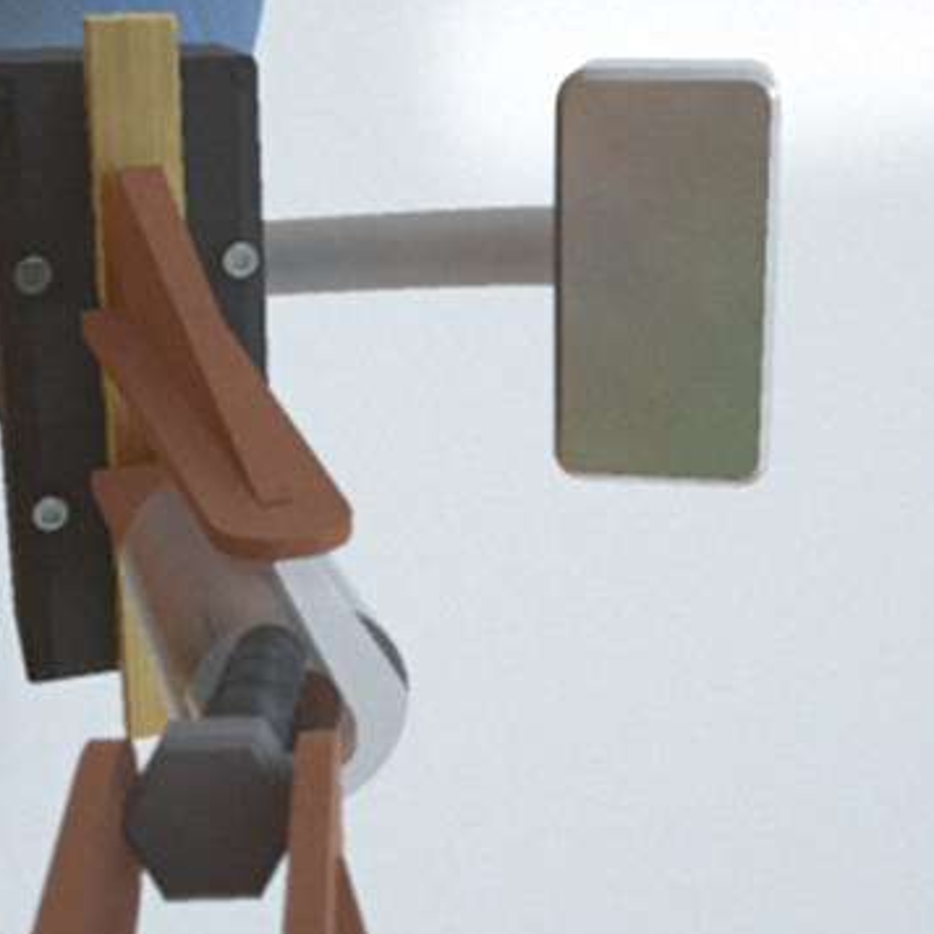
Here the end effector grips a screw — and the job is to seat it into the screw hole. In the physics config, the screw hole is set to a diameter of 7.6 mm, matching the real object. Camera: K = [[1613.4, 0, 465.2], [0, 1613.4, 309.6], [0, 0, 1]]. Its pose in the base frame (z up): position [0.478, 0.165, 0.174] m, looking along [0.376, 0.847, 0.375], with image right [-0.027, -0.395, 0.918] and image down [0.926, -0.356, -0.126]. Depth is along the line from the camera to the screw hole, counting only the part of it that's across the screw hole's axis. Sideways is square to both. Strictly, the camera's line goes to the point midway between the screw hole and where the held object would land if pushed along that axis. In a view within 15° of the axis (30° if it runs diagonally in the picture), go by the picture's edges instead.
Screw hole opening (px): [297, 711]
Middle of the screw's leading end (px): [269, 658]
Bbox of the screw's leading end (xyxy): [233, 622, 306, 695]
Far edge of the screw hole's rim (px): [316, 746]
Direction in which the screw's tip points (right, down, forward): [-0.03, -0.03, 1.00]
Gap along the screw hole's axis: 5.7 mm
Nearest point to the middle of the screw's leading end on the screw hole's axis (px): [315, 744]
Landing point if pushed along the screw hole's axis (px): [254, 628]
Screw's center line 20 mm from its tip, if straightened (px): [337, 786]
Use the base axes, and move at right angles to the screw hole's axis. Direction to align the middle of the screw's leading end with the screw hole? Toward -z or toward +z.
+z
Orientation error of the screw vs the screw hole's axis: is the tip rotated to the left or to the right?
Right
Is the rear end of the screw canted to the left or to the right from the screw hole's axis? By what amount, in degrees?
11° left
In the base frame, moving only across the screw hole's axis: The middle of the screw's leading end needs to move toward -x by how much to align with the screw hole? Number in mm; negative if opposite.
-8.0
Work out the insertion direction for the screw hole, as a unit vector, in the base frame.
[0.14, 0.99, 0.06]
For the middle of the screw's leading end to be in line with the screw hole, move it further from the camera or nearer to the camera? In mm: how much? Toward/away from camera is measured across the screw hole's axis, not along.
8.7 mm further
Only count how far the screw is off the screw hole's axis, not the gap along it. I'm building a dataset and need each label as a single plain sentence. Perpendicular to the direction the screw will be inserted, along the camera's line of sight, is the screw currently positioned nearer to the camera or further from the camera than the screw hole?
It is positioned nearer to the camera.
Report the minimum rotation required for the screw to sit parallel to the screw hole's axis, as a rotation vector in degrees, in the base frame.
[-17, 2, 13]
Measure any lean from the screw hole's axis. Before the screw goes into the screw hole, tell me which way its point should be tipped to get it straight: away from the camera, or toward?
Toward
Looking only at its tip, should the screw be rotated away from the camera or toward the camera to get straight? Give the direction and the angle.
Toward the camera, 19°
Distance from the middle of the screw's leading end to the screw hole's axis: 8.7 mm
